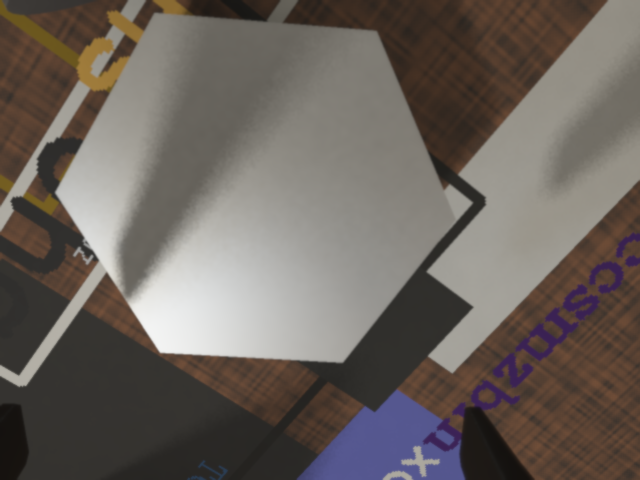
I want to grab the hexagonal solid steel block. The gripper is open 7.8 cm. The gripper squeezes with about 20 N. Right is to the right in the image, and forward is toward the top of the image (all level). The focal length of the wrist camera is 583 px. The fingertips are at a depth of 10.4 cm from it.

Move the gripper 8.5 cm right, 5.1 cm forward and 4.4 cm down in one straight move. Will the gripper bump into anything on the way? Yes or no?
Yes

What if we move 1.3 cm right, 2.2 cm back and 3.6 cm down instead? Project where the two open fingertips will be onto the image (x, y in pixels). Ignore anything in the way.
[158, 409] and [469, 411]

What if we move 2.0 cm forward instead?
[4, 329] and [471, 333]
